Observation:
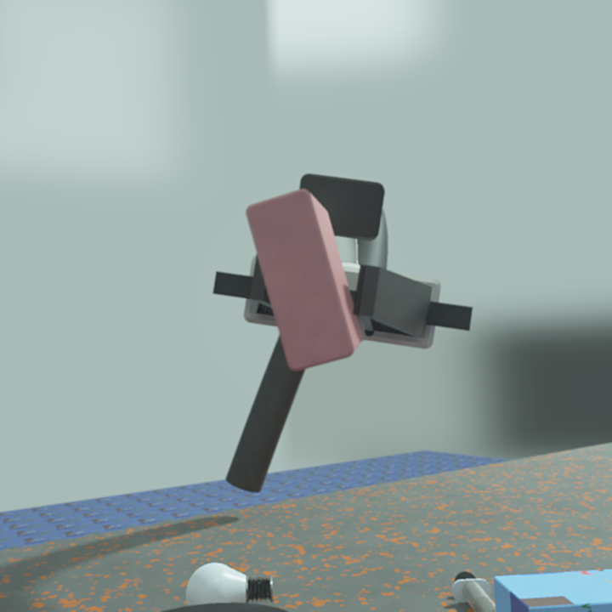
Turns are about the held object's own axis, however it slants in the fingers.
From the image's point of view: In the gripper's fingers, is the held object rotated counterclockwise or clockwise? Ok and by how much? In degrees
24 deg counterclockwise

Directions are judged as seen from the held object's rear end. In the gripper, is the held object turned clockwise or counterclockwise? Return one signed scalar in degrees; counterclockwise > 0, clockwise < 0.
-24

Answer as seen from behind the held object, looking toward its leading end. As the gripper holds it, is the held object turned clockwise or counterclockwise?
clockwise
